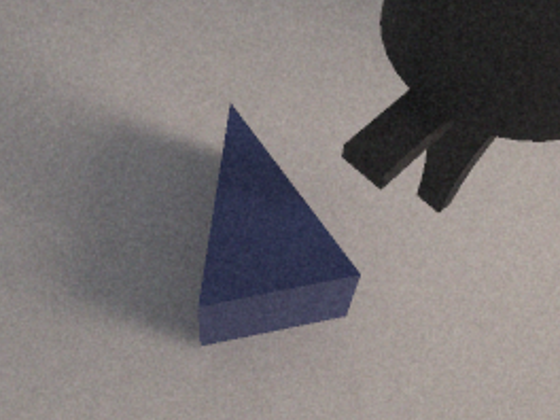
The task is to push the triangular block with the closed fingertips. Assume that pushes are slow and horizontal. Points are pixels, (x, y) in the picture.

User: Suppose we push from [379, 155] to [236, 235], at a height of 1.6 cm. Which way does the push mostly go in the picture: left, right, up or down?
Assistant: left

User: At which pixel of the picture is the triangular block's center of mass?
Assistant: [259, 245]

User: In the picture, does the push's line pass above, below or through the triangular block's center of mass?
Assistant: Above it

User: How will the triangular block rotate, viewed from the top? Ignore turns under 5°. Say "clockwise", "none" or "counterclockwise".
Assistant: counterclockwise
